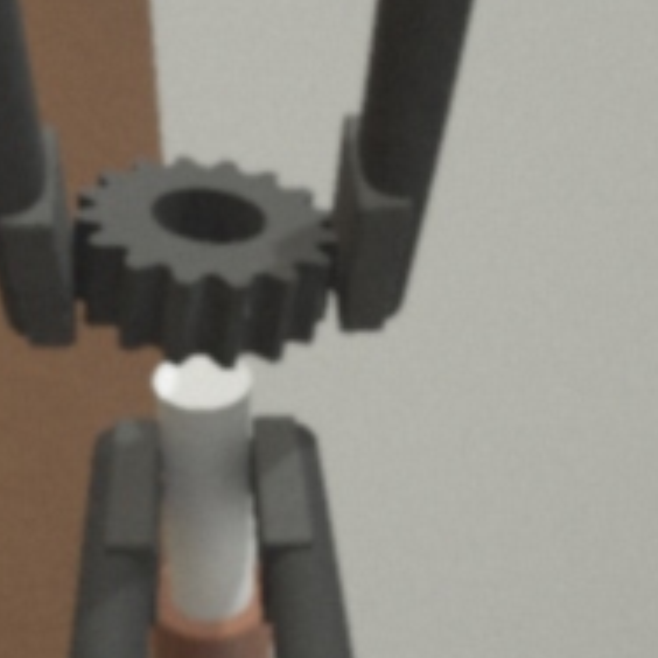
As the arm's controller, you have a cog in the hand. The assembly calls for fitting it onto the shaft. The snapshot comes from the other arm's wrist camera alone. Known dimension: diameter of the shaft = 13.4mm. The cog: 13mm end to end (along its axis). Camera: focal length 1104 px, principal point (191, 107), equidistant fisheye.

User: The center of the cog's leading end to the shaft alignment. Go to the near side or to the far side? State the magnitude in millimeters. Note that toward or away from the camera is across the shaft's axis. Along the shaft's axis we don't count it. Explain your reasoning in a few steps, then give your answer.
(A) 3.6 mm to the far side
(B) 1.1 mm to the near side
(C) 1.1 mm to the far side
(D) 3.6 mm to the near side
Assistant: Leading end at (198, 294), shaft at (203, 379)
Gap along the axis ≈ 12.2 mm
Pushed straight on, it lands at (201, 364)
Its miss has a component of 14.8 px to the far side
Scale that way ≈ 4.12 px/mm
Offset = 14.8 / 4.12 = 3.6 mm
Answer: D
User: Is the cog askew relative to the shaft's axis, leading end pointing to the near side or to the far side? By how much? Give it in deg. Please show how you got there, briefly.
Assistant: If it were straight, the cog would be seen about 58° from end-on
It's seen about 58° from end-on
Its tail end leans 58 - 58 = 0°
Answer: 0 degrees
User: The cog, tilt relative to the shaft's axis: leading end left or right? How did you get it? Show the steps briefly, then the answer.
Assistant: Leading end at (198, 294)
10 mm back along its center line: (206, 231)
If it were straight, that would be at (196, 231)
The difference has a component of 10.7 px right
At about 7.46 px/mm, that's 10.7 / 7.46 = 1.4 mm
Its tail end leans asin(1.4 / 10) = 8° that way, so its leading end points left
Answer: Left
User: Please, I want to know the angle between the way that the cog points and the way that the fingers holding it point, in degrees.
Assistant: 26 degrees
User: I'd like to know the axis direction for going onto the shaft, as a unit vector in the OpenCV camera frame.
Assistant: [0.03, 0.92, 0.38]
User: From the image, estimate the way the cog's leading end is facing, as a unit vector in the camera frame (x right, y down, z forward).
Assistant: [-0.11, 0.92, 0.38]
